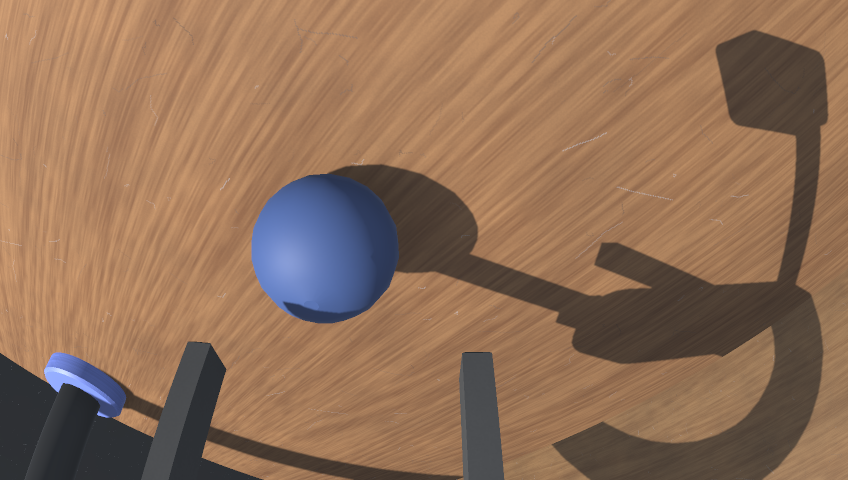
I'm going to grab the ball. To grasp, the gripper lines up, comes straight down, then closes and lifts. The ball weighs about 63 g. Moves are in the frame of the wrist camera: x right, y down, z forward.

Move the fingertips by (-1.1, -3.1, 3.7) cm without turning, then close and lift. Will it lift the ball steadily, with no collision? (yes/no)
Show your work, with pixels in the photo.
Open fingertips: (231, 254) and (422, 256)
Their height above the table: 3.5 cm
Way in: clear.
The fingers overlap it by 2.3 cm from their tips.
Width at the pads: 5.6 cm
Once gripped, the pads press on it about 10° from head-on.
Weight: about 63 g
Center of mass: (325, 248), 0.2 cm horizontally from the middle of where it's gripped
The pads can hold that.
Answer: yes
